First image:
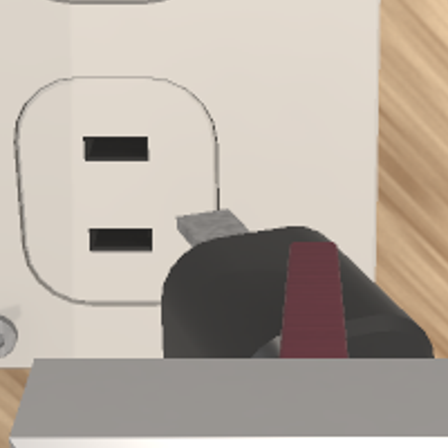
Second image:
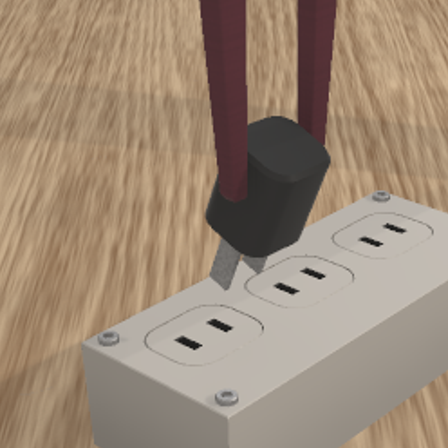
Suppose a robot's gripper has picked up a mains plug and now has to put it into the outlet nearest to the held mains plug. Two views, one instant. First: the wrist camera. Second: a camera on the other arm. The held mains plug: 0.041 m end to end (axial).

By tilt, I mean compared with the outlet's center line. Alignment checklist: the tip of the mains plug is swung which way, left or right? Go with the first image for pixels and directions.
left

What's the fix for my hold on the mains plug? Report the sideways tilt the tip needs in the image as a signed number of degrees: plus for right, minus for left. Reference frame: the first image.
21°

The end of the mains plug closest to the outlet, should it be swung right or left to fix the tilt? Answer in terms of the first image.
It should be swung right.

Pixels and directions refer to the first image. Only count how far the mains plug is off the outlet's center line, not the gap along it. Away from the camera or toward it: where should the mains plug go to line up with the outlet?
Away from it

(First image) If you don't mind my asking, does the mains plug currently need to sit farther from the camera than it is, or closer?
farther

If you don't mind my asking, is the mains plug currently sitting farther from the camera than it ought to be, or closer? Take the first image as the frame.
closer

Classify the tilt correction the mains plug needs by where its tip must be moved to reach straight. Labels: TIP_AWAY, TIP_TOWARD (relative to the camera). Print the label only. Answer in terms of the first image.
TIP_TOWARD

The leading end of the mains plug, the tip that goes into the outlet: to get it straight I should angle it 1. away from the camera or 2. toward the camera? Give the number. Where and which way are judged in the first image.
2

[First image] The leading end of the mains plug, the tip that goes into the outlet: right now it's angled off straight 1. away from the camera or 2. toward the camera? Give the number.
1

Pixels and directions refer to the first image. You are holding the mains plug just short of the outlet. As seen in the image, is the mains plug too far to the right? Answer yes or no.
Yes

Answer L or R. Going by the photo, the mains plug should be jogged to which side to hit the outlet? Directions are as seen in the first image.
L

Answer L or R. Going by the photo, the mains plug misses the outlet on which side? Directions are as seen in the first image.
R
